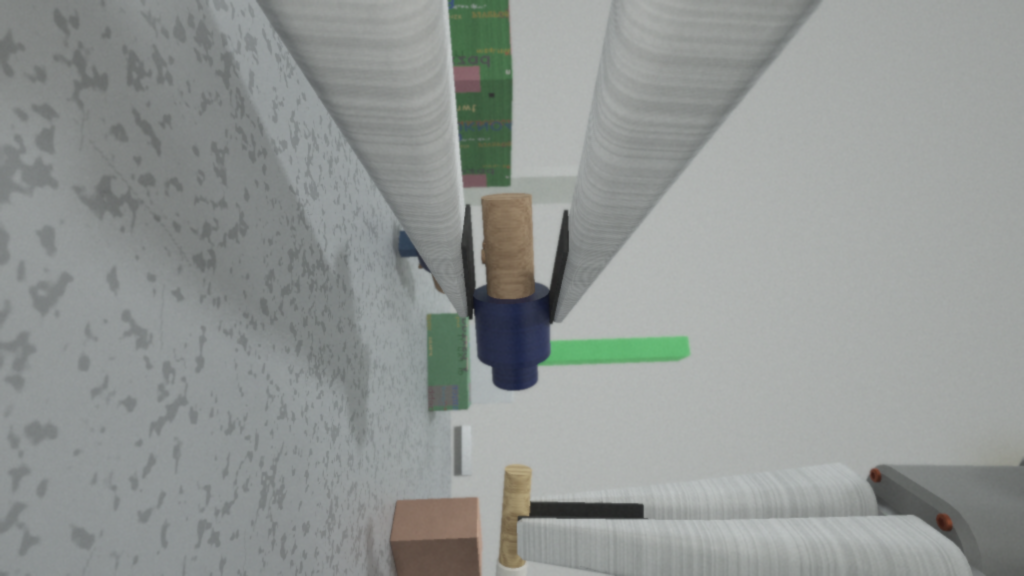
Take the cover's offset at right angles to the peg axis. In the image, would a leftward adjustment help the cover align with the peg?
No
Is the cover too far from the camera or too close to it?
Too close to the camera, by 2.0 mm.
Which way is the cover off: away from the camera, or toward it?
toward
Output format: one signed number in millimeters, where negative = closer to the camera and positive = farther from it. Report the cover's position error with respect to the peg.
-2.0
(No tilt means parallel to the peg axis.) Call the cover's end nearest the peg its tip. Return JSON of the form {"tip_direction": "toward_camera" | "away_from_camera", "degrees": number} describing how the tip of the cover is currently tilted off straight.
{"tip_direction": "away_from_camera", "degrees": 15}
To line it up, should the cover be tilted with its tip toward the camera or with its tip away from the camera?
Tilt it 15° with its tip toward the camera.
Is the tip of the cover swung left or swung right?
It's swung right.
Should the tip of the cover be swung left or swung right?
It should be swung left.
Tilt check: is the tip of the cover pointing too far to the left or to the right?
right
